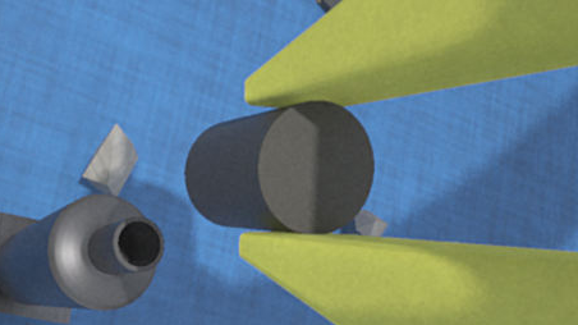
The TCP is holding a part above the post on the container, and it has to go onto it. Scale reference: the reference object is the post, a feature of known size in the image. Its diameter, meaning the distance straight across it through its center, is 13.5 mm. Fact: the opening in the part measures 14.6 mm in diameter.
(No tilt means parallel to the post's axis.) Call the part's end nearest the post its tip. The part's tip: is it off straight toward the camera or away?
Away, by 4°.

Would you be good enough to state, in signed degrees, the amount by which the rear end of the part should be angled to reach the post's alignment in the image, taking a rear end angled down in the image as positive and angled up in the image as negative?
-9°

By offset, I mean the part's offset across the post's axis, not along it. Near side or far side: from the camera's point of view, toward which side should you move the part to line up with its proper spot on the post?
Far side

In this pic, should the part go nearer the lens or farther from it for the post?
Farther

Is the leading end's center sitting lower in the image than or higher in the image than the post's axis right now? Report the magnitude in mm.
8.0 mm higher

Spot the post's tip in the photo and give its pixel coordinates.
(139, 243)

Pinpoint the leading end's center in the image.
(232, 174)

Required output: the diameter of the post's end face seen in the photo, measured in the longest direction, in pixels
56

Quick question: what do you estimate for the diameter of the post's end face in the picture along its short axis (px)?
51

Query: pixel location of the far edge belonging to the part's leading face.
(277, 162)

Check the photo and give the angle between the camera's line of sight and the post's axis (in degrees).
25

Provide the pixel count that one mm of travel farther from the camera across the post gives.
3.8

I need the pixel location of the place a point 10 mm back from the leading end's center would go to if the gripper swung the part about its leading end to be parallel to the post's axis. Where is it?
(272, 159)

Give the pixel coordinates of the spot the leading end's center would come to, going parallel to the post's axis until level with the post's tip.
(127, 212)
